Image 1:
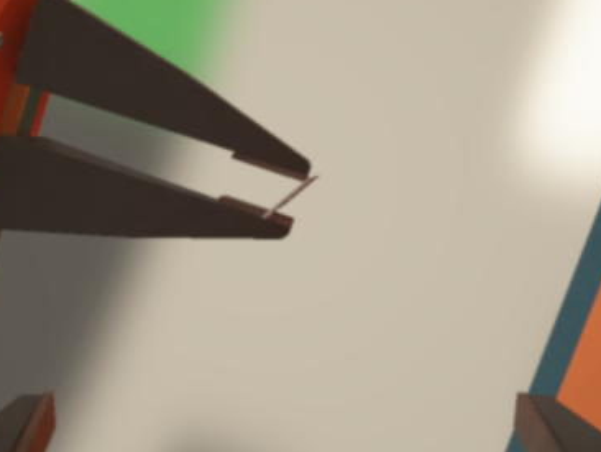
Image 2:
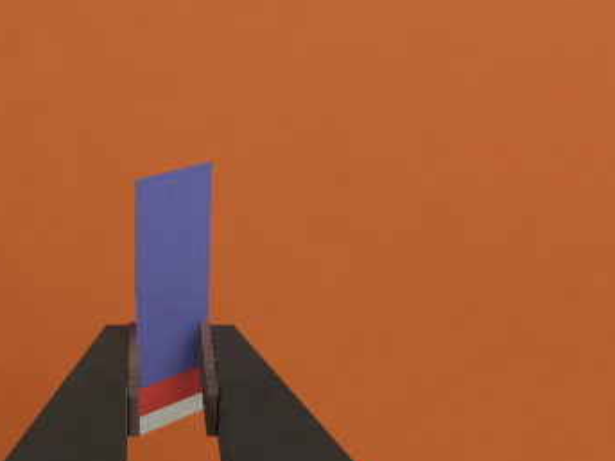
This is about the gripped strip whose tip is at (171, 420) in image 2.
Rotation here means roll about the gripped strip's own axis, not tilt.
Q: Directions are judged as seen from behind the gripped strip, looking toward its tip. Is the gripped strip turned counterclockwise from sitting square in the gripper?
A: yes

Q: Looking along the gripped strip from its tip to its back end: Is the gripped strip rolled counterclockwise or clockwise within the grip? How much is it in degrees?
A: clockwise, 32°

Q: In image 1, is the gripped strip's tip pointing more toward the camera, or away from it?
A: toward
